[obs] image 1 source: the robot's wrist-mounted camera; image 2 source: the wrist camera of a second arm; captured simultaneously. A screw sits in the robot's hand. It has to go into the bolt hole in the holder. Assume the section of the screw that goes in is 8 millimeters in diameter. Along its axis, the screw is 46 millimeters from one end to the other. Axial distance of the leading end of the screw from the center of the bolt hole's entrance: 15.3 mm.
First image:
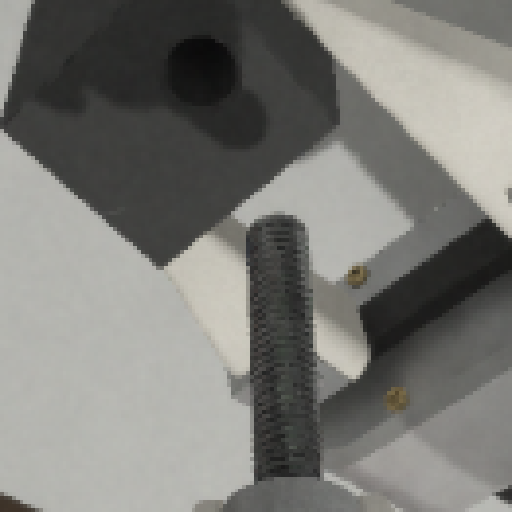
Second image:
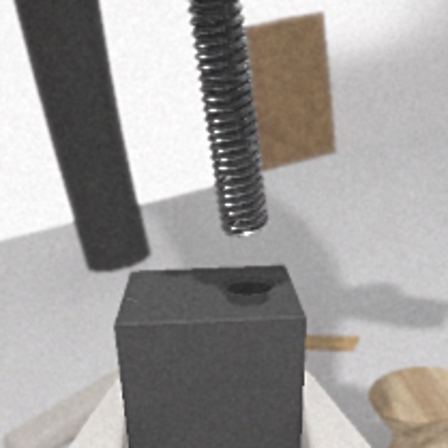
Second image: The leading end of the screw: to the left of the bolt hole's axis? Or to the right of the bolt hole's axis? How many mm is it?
1 mm left
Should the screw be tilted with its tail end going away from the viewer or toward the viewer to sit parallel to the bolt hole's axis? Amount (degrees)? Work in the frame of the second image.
10.4 degrees away
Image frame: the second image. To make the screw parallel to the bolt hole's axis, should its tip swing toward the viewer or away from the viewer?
Toward
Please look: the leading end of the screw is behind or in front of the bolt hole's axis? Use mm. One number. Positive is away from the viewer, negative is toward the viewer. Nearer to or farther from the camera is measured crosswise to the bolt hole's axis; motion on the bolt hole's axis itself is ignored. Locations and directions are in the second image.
-16
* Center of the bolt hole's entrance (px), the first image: [200, 75]
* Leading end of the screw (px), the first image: [277, 234]
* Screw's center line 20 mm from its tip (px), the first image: [283, 361]
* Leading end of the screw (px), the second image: [245, 227]
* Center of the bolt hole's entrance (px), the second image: [248, 284]
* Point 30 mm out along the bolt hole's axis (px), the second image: [247, 117]
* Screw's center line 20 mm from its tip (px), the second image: [227, 94]
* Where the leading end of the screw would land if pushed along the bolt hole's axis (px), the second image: [245, 315]
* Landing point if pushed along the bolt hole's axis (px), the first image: [274, 169]
